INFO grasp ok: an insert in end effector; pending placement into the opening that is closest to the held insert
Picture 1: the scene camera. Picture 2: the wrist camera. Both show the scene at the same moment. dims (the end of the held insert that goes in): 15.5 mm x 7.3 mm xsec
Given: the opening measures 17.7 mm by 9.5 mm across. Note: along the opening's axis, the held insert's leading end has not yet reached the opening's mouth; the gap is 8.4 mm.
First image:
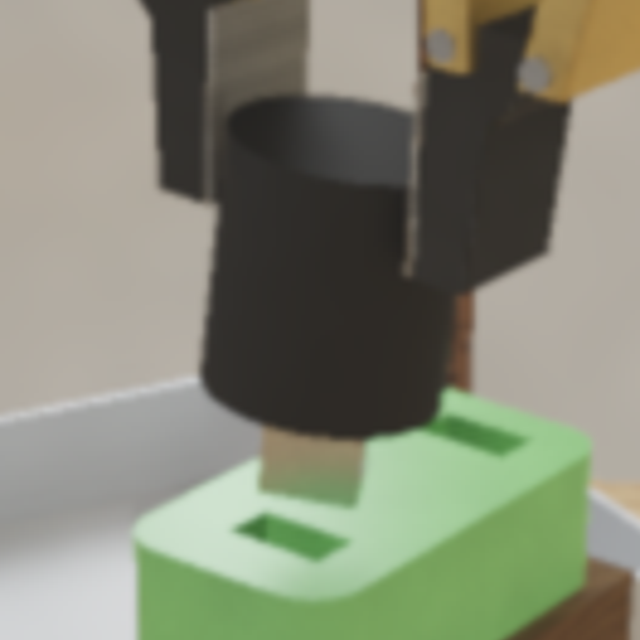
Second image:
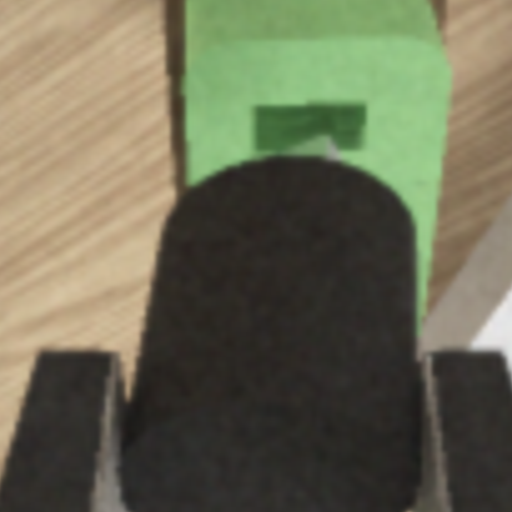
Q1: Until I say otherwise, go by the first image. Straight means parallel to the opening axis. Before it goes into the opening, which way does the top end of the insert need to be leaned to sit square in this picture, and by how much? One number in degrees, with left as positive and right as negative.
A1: 5°
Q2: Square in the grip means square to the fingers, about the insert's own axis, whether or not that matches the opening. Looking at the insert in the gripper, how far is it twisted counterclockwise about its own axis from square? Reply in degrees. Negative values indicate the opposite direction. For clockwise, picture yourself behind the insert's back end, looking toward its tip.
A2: 28
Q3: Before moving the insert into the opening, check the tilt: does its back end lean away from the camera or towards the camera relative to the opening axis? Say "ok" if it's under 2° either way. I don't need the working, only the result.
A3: Towards
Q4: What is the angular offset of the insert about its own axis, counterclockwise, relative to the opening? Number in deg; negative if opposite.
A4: 28
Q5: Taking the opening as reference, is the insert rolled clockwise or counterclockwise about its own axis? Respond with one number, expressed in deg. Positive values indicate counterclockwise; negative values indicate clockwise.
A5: 28
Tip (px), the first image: (310, 491)
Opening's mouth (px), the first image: (291, 536)
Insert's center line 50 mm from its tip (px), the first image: (344, 195)
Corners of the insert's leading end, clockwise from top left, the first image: (267, 472), (360, 488), (353, 510), (258, 493)
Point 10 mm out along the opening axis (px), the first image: (291, 478)
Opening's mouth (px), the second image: (309, 128)
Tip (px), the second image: (293, 167)
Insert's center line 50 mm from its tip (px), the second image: (271, 429)
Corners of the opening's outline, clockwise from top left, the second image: (252, 105), (366, 102), (363, 150), (253, 153)
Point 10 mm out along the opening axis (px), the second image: (314, 168)
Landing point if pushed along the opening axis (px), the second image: (290, 133)
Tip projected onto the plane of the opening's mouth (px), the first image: (309, 539)
